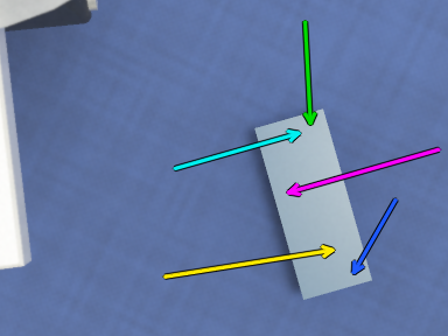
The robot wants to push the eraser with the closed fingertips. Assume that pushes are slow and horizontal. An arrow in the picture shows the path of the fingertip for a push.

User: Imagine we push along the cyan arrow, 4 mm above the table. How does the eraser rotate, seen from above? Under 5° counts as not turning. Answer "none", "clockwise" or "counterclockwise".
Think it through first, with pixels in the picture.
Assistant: The push goes from (175, 168) to (298, 133).
In the picture, it goes mostly right.
The center of mass is at (312, 202).
The push's line passes above the center of mass.
Pushing right, above the center of mass, turns it clockwise.
Answer: clockwise
